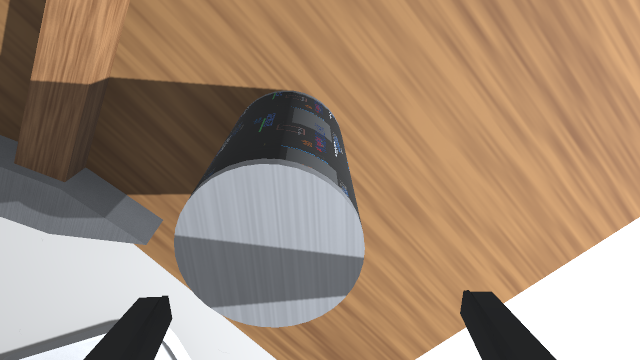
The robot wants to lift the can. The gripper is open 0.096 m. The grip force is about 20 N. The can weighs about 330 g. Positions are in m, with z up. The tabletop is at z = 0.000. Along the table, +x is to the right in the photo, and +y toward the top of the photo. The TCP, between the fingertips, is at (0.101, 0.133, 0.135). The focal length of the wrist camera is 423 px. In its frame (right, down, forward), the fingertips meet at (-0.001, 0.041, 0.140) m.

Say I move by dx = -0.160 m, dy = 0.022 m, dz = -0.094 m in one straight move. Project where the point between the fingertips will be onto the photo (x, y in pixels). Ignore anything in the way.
(0, 151)

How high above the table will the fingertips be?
0.041 m

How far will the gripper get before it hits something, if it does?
About 0.037 m

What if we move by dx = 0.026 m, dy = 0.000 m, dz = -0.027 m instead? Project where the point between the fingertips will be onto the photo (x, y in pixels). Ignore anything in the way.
(383, 258)
